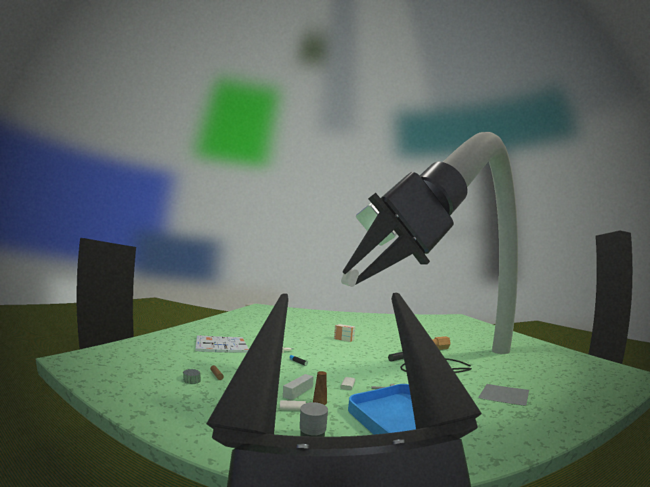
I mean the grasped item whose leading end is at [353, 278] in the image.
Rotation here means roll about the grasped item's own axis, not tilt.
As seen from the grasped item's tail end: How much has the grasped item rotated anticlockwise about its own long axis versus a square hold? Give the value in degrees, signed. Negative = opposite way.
-29
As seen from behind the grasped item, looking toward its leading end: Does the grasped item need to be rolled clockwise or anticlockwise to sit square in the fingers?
anticlockwise
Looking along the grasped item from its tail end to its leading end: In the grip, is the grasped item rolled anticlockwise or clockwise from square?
clockwise
